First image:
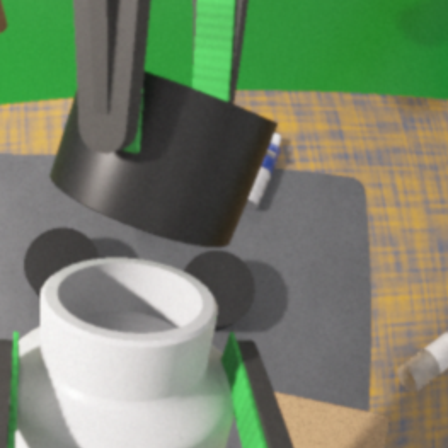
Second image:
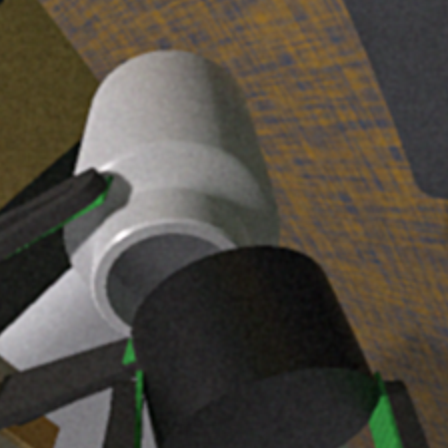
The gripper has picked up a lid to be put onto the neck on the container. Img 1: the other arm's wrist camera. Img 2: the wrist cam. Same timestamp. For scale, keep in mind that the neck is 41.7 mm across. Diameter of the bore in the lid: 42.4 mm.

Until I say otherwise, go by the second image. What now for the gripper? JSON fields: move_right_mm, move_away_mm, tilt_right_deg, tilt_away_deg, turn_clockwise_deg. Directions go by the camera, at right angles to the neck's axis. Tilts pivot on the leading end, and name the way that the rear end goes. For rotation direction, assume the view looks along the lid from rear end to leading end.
{"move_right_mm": -13.5, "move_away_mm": 4.5, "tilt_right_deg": -11, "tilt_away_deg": -12, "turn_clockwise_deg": 0}
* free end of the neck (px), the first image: [129, 294]
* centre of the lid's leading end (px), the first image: [141, 205]
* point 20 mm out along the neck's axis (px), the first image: [136, 213]
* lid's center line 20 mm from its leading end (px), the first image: [169, 128]
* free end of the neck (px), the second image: [173, 289]
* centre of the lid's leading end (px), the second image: [232, 317]
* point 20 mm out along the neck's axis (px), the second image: [174, 344]
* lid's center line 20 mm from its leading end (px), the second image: [257, 391]
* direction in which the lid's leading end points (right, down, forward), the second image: [-0.20, -0.79, 0.59]
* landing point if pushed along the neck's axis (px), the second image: [226, 271]
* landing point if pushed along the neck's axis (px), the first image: [136, 268]
